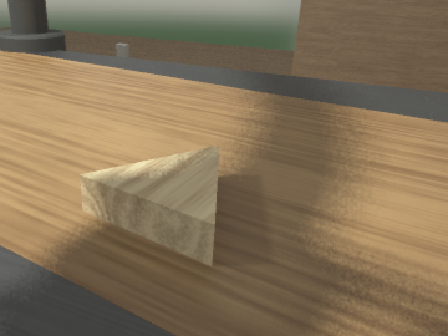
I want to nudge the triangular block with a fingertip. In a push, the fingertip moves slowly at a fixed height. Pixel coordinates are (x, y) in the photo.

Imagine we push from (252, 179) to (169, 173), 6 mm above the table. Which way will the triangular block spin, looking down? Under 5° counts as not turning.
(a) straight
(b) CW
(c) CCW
c
